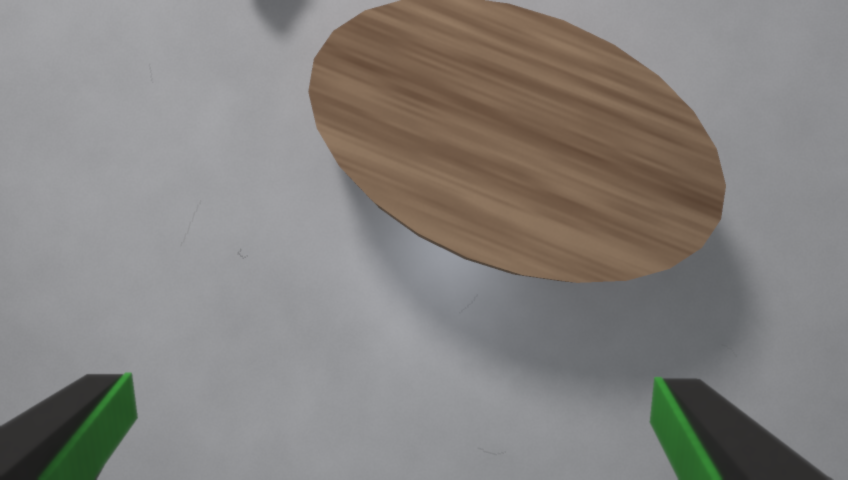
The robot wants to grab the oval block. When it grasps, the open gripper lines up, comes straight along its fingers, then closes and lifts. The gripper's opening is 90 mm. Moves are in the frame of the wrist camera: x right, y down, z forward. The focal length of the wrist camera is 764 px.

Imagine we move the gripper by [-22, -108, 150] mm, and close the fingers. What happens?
A finger hits the oval block on the way in.

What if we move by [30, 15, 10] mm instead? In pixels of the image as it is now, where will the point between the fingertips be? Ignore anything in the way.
[553, 467]

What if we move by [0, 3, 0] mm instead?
[392, 414]
